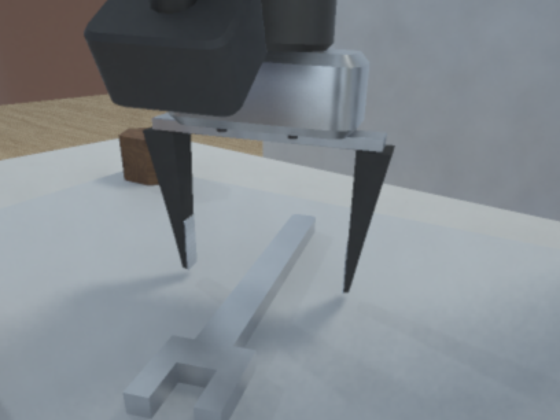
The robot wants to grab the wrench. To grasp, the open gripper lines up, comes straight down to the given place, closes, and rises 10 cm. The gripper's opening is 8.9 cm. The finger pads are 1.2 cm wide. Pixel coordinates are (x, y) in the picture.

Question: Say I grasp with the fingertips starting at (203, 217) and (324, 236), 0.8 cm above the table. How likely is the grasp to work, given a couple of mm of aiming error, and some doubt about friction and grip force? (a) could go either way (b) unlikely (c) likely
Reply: a
